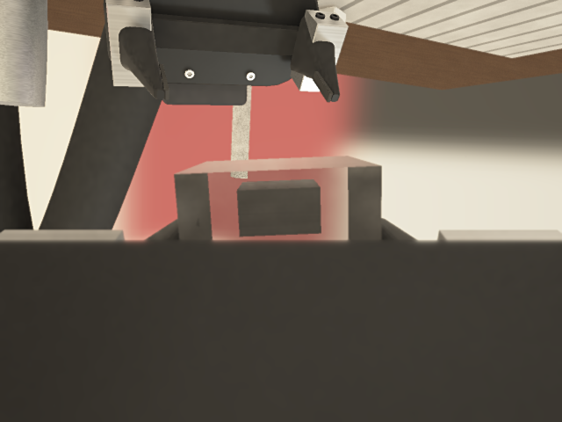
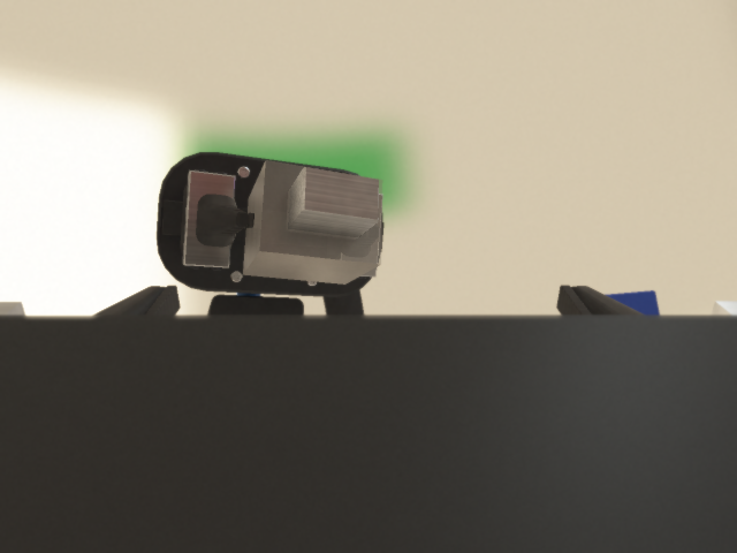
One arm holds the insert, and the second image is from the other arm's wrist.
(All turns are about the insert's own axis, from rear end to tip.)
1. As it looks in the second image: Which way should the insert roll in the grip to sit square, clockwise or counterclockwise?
counterclockwise

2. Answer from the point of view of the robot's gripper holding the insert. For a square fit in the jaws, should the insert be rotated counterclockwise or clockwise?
clockwise

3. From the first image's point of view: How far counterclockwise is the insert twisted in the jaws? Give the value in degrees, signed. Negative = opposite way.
2
